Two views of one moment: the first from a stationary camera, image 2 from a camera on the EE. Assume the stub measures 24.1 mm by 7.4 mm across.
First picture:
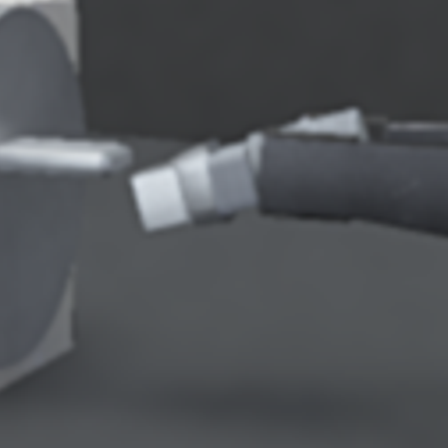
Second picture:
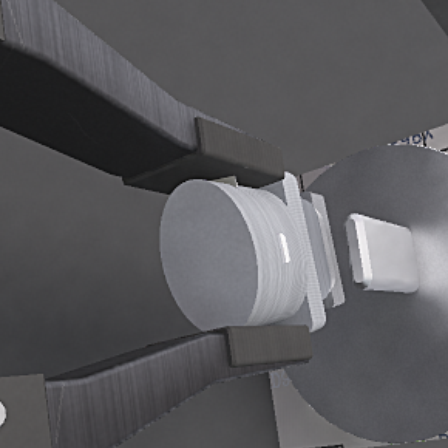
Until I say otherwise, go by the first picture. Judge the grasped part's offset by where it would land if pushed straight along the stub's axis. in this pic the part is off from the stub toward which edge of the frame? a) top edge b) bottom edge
b

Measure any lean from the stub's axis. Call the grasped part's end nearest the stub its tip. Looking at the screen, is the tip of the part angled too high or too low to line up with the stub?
Too low

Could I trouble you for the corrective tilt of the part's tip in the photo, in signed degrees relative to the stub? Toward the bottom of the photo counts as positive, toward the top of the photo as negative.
-18°

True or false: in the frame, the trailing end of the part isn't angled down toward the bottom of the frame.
True

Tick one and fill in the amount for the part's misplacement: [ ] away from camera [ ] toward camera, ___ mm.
Away from camera, 1 mm

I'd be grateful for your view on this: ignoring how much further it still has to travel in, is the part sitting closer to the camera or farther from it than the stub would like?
farther

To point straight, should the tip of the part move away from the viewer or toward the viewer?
away
